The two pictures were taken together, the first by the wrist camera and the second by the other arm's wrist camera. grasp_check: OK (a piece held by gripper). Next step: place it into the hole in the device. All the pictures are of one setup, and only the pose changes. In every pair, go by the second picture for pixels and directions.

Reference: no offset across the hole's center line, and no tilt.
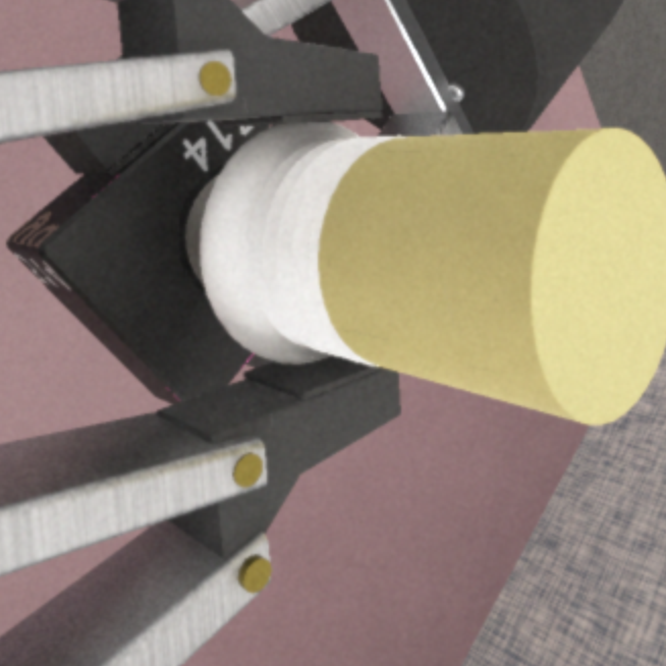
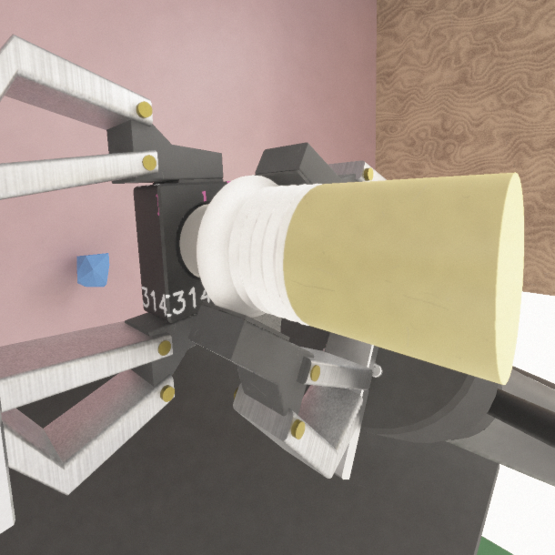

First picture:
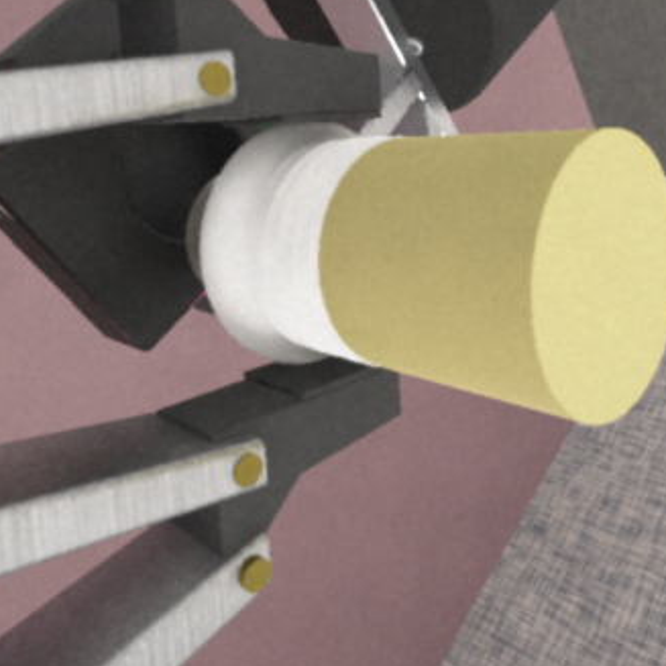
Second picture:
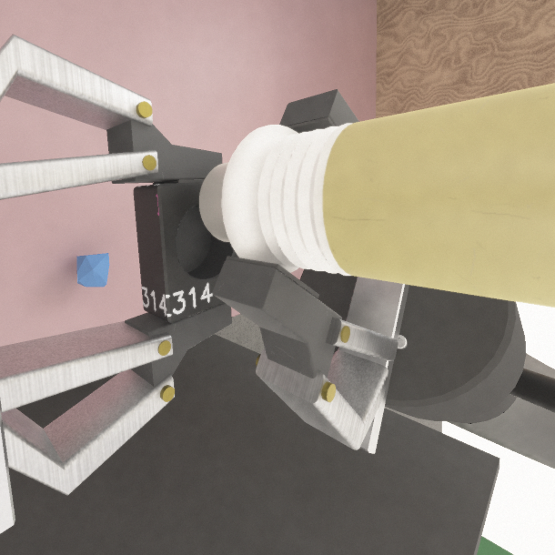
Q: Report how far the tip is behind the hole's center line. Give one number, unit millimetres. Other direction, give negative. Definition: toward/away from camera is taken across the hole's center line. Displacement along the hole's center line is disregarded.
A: 1
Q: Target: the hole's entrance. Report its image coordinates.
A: [208, 241]

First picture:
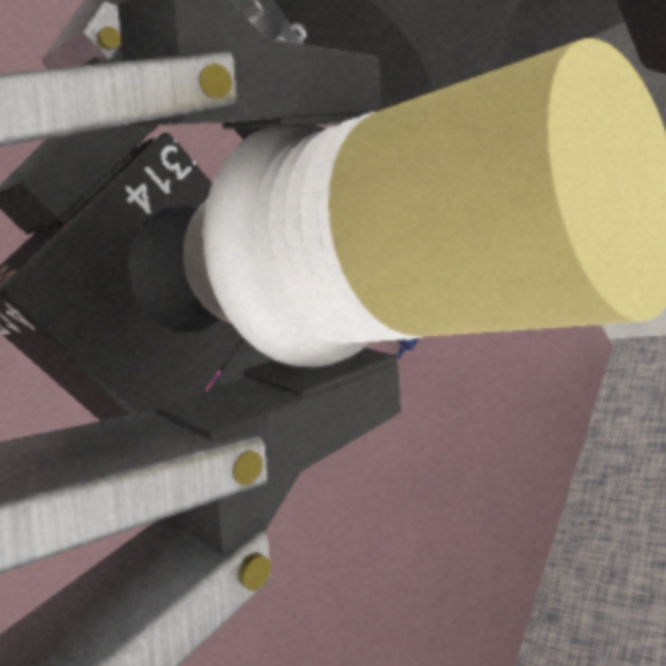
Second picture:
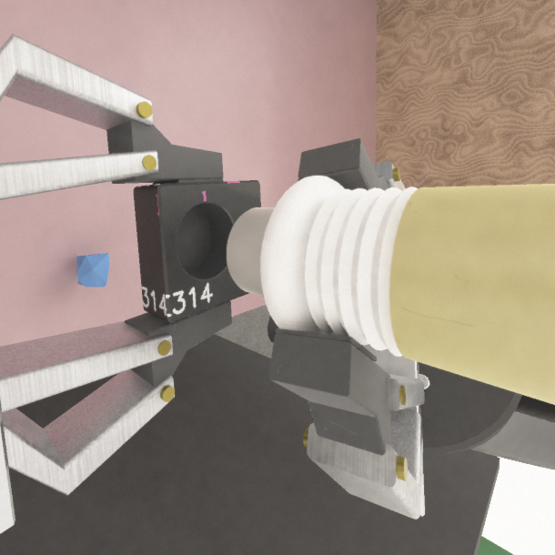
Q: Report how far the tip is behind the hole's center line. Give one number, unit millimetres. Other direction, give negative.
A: 2
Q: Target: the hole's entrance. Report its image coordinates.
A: [208, 241]
